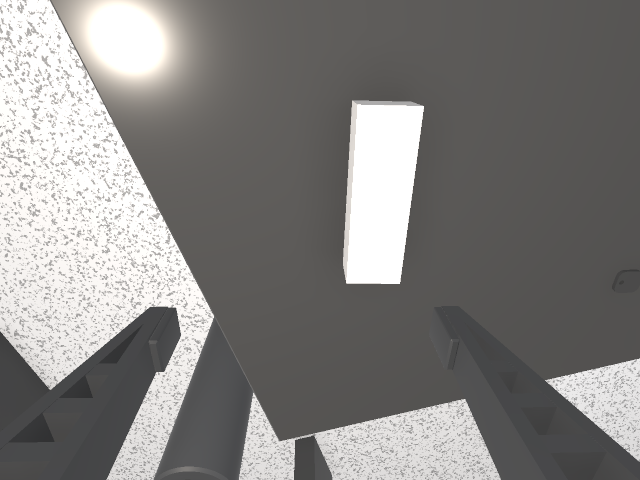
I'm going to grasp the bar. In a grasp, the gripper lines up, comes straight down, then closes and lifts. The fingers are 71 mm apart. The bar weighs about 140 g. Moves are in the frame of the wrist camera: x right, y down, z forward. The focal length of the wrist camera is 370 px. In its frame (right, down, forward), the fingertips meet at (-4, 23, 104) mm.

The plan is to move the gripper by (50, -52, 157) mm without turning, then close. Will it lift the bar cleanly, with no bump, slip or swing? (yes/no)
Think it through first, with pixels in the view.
Open fingertips: (334, 197) and (434, 198)
Their height above the table: 16 mm
Way in: clear.
The fingers overlap it by 14 mm from their tips.
Width at the pads: 39 mm
Once gripped, the pads press on it head-on.
Weight: about 140 g
Center of mass: (377, 196), 1 mm horizontally from the middle of where it's gripped
The pads can hold that.
Answer: yes
